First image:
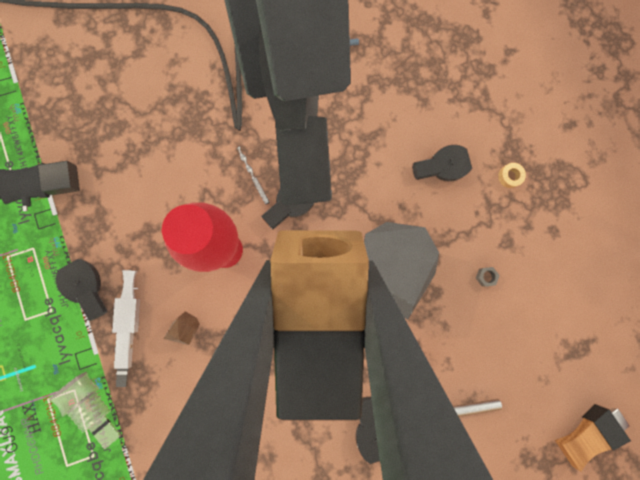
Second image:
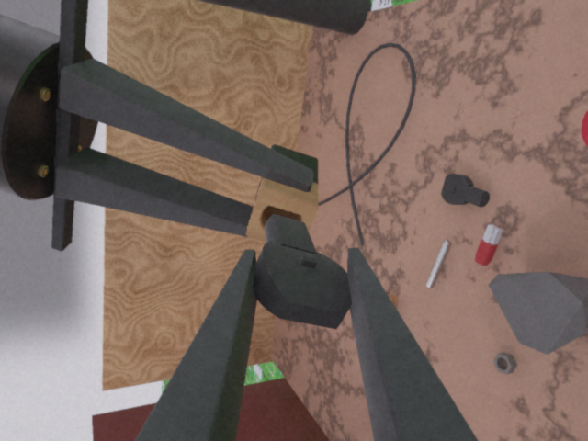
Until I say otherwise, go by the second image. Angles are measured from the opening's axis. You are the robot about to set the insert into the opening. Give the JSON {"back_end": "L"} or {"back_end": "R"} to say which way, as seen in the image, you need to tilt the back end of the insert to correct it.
{"back_end": "L"}
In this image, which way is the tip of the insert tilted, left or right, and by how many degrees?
Left, 13.0 degrees
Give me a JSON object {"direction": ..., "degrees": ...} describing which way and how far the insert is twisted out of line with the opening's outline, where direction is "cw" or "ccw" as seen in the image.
{"direction": "cw", "degrees": 4.8}
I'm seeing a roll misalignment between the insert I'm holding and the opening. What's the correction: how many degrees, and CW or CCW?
4.8° CCW
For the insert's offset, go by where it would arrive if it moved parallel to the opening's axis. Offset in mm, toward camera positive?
4.3 mm
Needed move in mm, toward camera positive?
-4.3 mm
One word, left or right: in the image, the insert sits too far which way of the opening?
right
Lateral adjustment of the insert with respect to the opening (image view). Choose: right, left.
Left
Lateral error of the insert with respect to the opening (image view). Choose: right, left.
Right
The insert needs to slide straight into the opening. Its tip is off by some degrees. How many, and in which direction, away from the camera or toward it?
2.0 degrees, away from the camera.
